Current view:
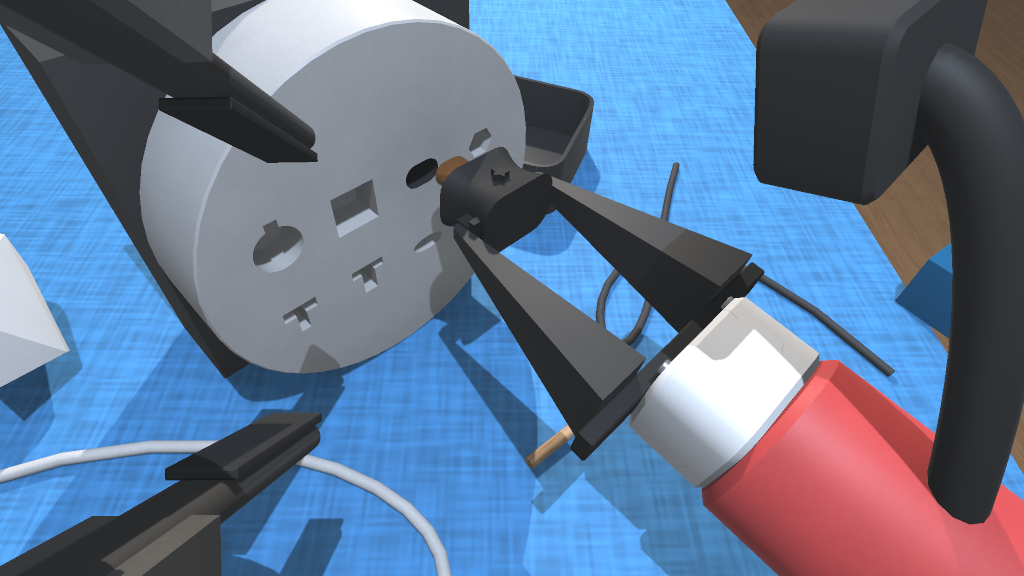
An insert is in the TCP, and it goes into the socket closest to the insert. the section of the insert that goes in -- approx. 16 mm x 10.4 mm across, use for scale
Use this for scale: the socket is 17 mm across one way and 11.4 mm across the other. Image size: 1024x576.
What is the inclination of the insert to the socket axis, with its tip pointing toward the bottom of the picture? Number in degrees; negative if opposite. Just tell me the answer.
1
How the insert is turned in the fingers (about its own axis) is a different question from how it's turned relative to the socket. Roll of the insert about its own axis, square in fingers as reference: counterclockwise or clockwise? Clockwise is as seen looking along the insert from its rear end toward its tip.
clockwise
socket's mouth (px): (422, 173)
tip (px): (449, 169)
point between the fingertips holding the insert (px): (495, 202)
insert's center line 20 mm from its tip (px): (484, 192)
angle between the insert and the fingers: 8 degrees
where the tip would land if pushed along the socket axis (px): (432, 157)
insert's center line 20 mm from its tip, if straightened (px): (483, 193)
